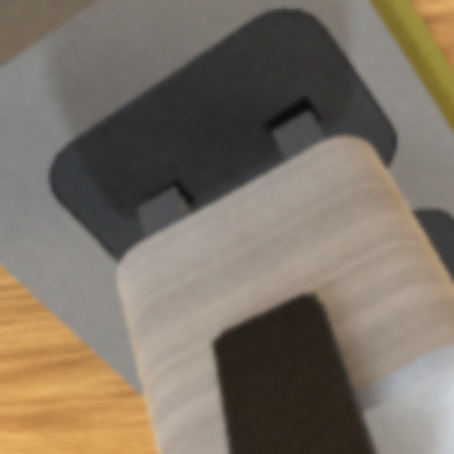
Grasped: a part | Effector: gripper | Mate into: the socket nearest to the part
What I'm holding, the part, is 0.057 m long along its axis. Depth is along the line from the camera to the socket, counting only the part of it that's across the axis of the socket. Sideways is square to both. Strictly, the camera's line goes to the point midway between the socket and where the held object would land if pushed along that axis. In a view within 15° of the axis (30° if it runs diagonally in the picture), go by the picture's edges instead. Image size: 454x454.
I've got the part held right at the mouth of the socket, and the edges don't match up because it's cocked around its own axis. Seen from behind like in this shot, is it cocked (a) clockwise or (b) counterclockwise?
a
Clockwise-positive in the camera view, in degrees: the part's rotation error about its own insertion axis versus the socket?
6°
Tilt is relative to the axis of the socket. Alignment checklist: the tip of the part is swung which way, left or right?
left
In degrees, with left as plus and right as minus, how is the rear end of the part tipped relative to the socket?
-2°
